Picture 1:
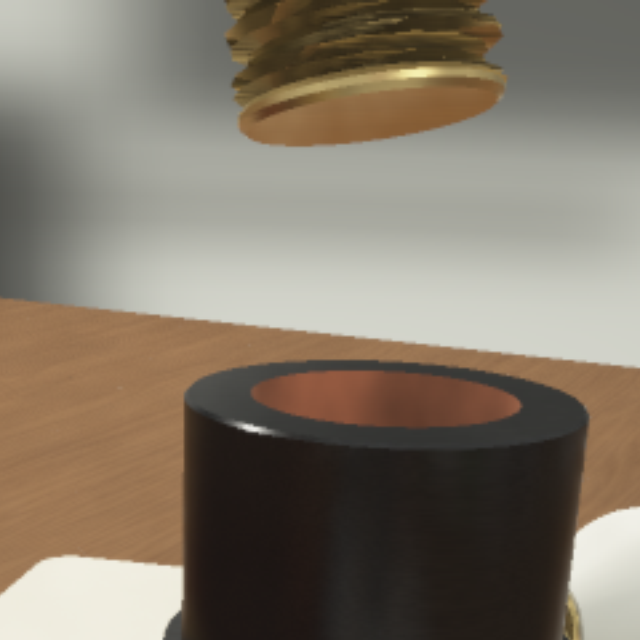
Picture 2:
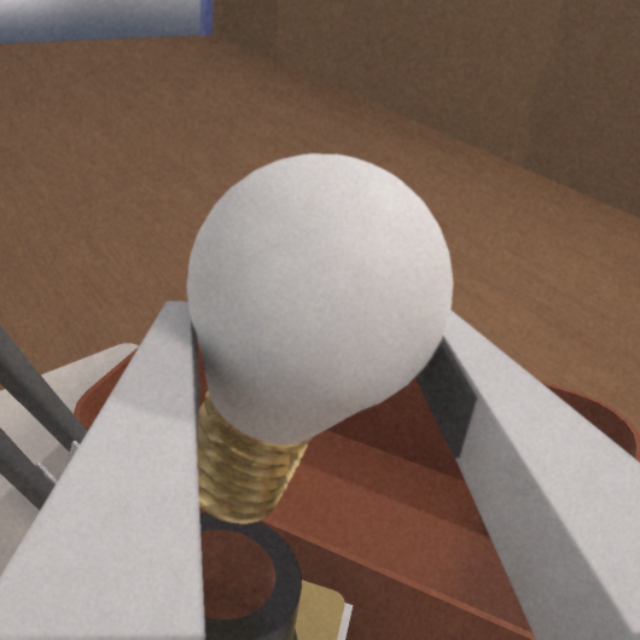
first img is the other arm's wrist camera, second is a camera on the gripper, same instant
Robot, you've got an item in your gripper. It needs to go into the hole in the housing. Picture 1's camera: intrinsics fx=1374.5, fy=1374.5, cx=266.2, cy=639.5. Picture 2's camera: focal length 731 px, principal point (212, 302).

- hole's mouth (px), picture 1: (385, 396)
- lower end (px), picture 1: (371, 118)
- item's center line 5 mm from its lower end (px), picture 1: (365, 62)
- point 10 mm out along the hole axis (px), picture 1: (391, 296)
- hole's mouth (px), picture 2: (221, 571)
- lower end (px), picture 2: (227, 483)
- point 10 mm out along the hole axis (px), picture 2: (223, 544)
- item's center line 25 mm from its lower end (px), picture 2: (262, 405)
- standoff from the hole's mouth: 26.5 mm
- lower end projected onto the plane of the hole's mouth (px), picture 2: (221, 559)
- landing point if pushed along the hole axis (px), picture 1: (355, 400)
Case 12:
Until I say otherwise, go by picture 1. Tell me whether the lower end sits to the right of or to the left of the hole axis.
left
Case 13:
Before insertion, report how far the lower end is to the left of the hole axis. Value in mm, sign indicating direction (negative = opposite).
3.0
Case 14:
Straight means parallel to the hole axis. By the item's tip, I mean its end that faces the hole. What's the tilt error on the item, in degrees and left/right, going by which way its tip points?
10° right
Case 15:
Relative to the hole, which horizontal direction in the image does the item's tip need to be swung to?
Left
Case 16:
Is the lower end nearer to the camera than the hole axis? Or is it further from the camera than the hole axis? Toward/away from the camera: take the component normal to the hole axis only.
nearer
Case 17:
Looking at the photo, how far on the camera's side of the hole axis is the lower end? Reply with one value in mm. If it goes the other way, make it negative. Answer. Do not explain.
2.6
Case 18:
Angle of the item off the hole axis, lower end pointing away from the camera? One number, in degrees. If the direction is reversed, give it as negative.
-11
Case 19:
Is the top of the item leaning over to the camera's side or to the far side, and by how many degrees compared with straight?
To the far side, 11 degrees.
